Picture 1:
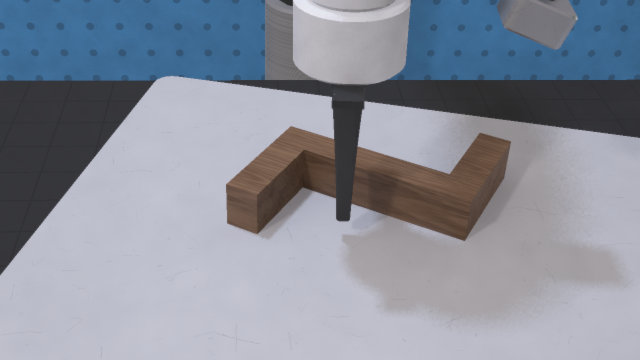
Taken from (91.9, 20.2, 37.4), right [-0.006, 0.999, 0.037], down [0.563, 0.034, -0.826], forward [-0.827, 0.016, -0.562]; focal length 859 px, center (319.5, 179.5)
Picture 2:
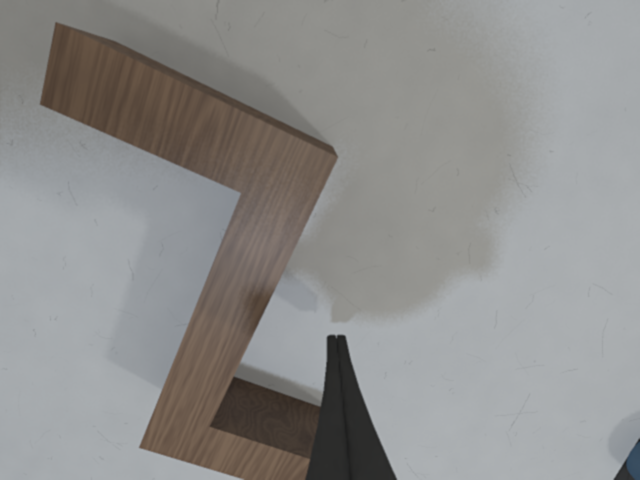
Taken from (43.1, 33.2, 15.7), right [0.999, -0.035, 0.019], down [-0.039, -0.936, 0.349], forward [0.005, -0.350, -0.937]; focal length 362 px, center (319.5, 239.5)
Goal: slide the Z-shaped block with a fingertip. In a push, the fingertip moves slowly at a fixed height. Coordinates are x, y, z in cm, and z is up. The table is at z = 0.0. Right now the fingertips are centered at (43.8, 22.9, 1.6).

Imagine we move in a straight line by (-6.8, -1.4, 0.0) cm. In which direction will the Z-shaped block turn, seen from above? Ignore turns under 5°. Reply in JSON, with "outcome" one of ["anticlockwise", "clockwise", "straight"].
{"outcome": "clockwise"}

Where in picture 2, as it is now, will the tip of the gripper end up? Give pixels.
(195, 372)

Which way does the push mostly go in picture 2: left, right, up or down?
left

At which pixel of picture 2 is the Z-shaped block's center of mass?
(232, 302)

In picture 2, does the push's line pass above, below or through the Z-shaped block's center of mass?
Below it

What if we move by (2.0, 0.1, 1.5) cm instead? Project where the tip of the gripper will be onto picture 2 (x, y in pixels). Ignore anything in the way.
(385, 358)

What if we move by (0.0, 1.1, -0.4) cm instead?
(335, 317)

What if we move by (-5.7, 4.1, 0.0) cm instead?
(201, 265)

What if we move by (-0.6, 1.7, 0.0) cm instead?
(321, 311)
